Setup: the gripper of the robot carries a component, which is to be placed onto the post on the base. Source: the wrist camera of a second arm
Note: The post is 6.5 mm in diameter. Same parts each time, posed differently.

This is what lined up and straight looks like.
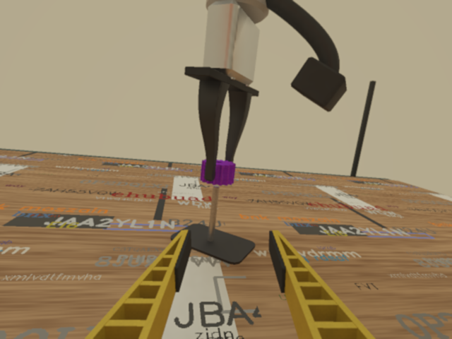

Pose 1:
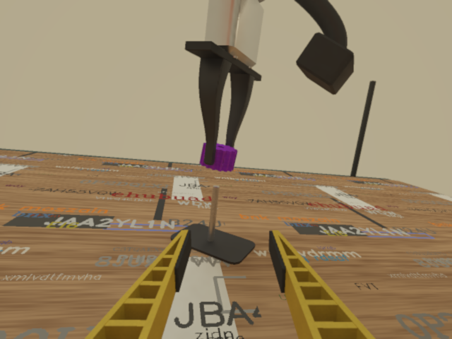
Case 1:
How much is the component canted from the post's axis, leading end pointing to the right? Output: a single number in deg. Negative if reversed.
-6
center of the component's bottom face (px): (216, 166)
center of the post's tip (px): (216, 186)
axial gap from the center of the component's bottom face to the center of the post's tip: 20.5 mm

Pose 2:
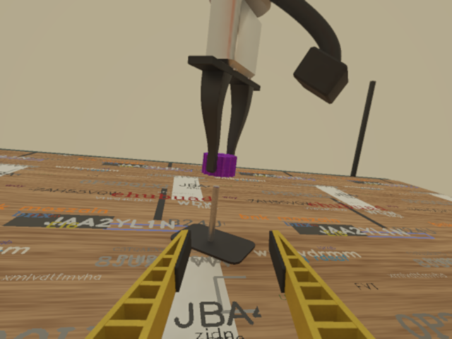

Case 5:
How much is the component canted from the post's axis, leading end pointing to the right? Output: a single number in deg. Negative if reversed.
0
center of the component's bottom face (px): (218, 173)
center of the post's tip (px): (216, 186)
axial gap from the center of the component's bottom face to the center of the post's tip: 12.0 mm

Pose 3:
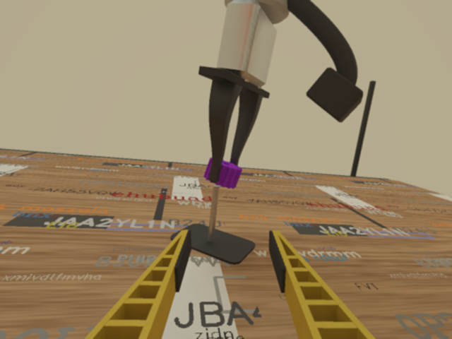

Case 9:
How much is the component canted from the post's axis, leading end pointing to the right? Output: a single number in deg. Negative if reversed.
-14
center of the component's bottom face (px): (219, 181)
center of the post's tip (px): (216, 186)
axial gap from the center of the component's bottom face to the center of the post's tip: 5.5 mm

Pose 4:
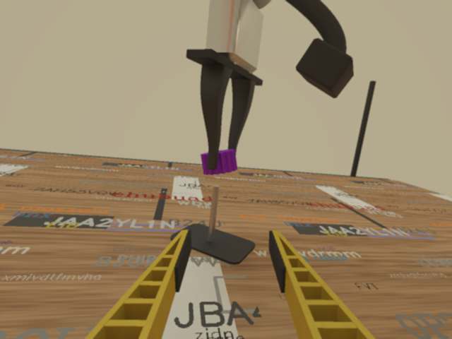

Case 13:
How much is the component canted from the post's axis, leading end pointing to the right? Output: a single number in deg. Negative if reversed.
14
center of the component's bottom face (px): (220, 171)
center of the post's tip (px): (216, 186)
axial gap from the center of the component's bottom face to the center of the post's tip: 15.5 mm

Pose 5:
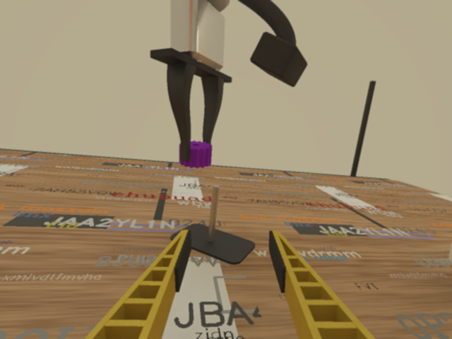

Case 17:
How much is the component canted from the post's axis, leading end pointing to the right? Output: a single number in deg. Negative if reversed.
2
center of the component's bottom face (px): (195, 162)
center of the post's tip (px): (216, 186)
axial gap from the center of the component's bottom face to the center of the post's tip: 17.9 mm

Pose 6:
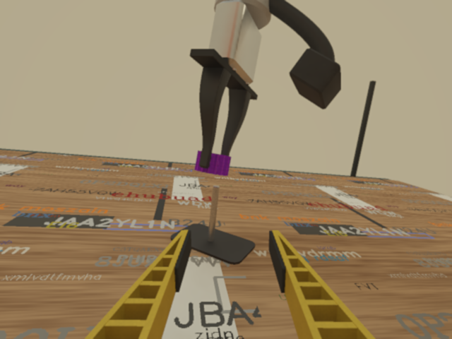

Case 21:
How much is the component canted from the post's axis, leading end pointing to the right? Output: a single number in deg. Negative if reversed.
-5
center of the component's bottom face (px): (211, 172)
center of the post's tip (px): (216, 186)
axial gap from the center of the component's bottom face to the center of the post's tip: 12.7 mm
